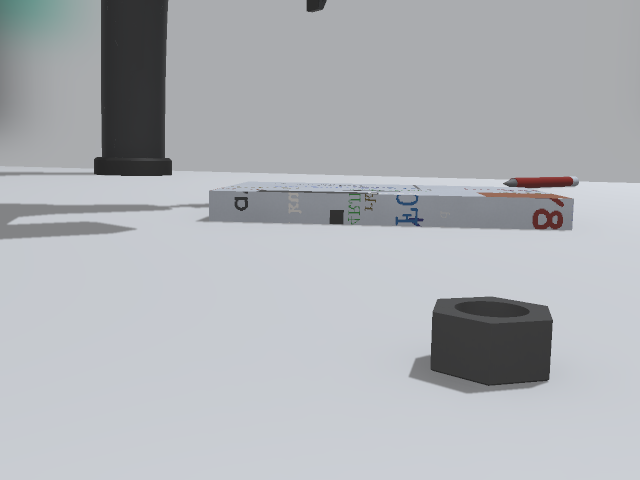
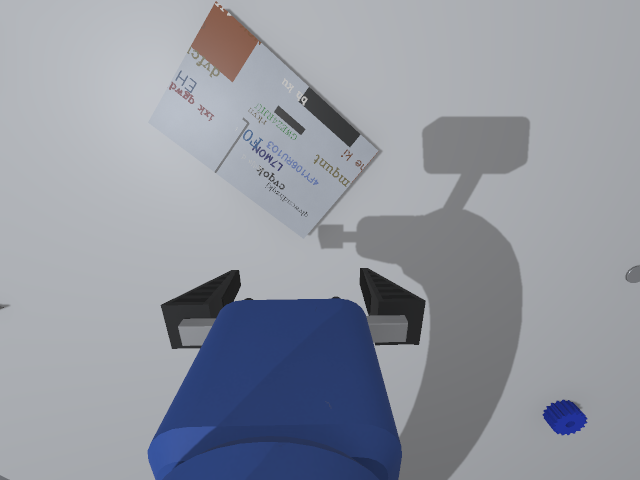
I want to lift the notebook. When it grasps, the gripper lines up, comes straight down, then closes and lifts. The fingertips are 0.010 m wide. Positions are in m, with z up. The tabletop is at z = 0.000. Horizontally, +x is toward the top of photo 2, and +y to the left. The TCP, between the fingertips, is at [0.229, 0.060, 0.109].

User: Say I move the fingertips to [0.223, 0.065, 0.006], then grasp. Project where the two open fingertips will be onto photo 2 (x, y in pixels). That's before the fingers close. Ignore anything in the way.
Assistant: [263, 227] and [337, 226]

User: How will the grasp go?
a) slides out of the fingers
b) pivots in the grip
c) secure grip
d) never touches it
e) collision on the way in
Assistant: a
